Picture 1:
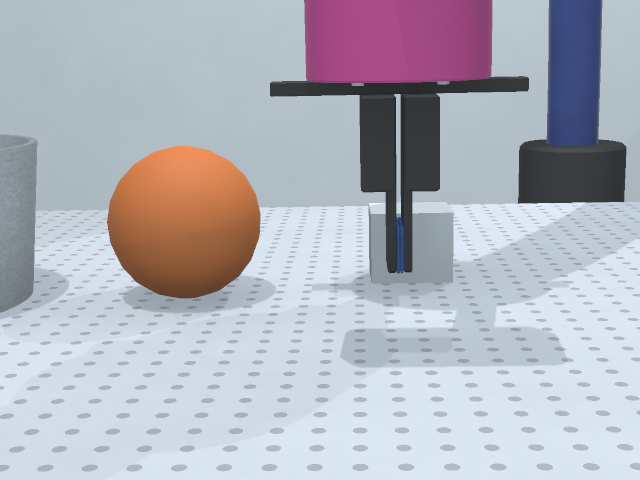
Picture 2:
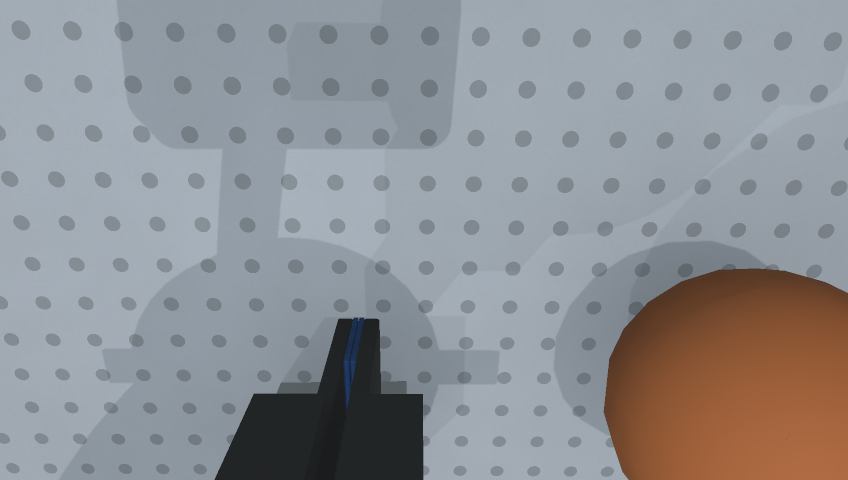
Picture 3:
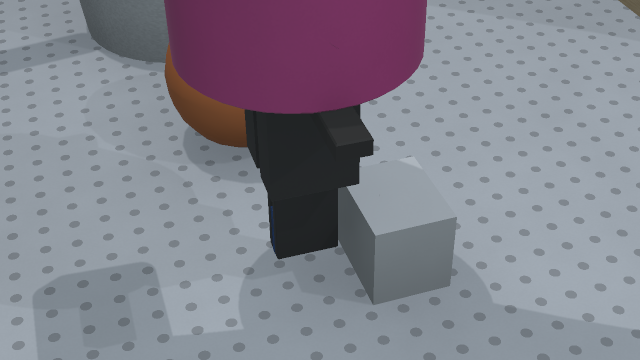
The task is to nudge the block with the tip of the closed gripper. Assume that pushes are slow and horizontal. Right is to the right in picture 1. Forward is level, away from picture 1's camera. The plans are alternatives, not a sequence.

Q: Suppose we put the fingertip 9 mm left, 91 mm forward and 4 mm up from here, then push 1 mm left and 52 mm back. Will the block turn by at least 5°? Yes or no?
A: Yes

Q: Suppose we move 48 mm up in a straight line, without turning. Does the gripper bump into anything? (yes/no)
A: no

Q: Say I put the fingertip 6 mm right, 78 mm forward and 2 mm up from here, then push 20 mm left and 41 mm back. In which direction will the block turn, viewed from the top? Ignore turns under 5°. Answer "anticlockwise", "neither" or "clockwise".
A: anticlockwise

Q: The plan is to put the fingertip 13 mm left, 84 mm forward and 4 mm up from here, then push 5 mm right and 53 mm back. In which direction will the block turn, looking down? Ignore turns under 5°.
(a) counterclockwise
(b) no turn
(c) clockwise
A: a

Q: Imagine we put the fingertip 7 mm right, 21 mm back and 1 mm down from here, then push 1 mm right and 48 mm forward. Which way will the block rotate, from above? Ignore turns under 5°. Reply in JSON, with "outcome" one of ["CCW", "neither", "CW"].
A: {"outcome": "neither"}

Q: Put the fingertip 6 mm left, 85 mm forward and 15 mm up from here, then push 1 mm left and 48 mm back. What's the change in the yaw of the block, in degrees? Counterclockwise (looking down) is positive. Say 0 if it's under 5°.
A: 37

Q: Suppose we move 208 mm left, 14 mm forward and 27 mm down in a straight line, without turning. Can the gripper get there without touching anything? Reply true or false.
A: false

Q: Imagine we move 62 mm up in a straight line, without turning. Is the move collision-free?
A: Yes

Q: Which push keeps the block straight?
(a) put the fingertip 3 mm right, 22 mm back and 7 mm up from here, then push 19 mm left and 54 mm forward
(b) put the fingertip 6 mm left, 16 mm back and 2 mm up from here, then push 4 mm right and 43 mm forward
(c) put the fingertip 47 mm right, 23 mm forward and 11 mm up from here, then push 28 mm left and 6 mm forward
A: (c)

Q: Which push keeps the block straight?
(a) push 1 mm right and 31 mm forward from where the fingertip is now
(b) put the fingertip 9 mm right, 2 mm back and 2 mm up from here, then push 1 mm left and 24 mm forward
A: (b)
